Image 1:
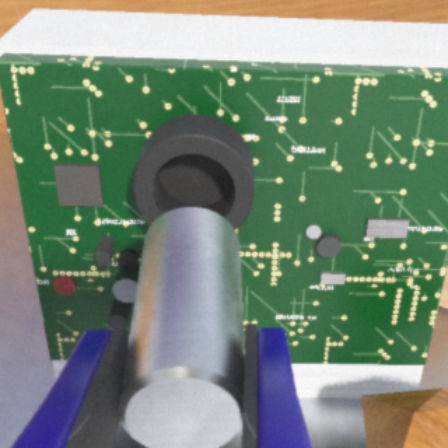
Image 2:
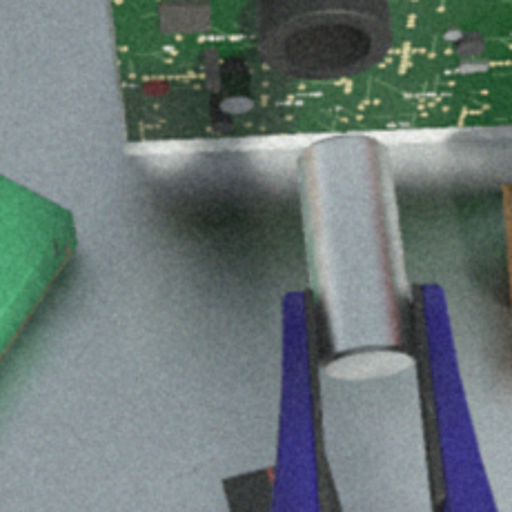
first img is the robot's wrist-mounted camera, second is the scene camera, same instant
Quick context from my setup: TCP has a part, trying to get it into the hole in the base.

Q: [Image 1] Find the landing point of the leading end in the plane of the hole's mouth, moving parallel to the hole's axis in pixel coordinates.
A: [200, 188]
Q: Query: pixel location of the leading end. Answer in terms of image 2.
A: [342, 152]
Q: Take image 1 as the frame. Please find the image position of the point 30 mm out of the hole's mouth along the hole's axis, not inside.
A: [182, 267]
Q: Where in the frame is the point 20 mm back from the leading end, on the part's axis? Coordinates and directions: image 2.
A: [354, 249]
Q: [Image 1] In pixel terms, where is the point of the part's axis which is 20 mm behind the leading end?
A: [188, 312]
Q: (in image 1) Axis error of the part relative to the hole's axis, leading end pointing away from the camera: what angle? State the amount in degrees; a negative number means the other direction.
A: -2
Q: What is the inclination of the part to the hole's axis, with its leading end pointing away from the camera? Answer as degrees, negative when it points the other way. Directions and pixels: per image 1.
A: -2
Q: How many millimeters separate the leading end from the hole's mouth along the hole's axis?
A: 24 mm
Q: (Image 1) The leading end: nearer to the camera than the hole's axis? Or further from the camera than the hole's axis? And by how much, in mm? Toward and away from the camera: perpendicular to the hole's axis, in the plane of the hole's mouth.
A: 1 mm nearer
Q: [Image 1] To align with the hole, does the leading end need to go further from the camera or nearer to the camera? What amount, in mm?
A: 1 mm further
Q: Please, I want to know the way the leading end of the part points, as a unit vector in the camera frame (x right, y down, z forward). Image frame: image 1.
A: [-0.06, -0.60, 0.80]
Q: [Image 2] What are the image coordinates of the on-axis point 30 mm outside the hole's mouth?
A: [337, 183]
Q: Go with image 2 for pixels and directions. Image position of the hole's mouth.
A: [326, 47]
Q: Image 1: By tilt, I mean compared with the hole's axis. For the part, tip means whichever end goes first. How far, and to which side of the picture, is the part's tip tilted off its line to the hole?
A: 2° to the left
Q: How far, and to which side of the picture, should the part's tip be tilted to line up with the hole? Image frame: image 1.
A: 2° to the right
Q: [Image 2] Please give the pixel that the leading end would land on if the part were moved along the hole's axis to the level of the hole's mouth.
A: [333, 44]
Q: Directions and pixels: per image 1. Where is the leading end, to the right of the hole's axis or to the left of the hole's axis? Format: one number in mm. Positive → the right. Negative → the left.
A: +1
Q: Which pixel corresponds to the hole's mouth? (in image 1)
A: [194, 192]
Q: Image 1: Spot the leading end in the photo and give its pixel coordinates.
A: [192, 245]
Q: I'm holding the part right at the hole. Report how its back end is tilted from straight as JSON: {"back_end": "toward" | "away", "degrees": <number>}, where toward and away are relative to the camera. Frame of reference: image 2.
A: {"back_end": "away", "degrees": 3}
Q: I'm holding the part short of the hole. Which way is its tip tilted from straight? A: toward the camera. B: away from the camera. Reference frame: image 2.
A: A
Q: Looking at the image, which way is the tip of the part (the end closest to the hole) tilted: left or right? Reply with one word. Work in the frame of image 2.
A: left
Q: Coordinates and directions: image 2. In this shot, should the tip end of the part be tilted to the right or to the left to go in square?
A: It should be tilted to the right.
